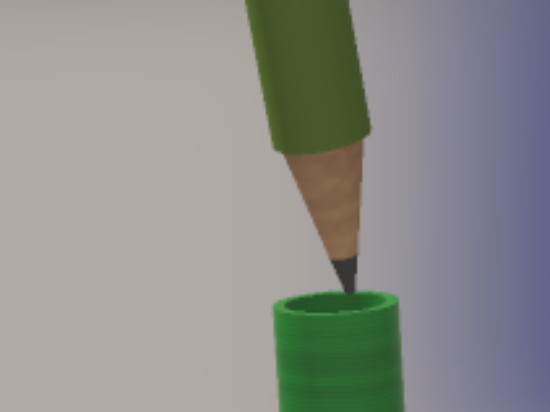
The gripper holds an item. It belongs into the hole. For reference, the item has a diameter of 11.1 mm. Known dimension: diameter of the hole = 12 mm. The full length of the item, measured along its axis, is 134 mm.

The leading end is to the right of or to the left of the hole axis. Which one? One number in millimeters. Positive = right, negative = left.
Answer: 1.8
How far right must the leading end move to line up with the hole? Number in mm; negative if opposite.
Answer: -1.8
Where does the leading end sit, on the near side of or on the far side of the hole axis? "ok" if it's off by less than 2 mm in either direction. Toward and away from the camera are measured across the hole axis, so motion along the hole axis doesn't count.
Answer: Near side
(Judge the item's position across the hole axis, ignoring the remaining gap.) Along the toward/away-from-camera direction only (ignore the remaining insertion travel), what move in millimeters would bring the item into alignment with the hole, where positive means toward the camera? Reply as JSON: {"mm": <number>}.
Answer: {"mm": -5.2}
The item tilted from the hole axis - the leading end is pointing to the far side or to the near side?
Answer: Far side
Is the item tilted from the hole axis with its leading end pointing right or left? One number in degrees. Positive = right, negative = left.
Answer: 6
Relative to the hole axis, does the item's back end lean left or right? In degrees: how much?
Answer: 6° left
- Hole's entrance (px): x=335, y=302
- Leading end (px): x=350, y=292
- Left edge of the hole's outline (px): x=283, y=305
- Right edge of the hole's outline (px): x=387, y=299
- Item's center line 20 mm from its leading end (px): x=320, y=132
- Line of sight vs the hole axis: 79°
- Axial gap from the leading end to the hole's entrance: 2.1 mm
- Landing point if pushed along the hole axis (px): x=351, y=310
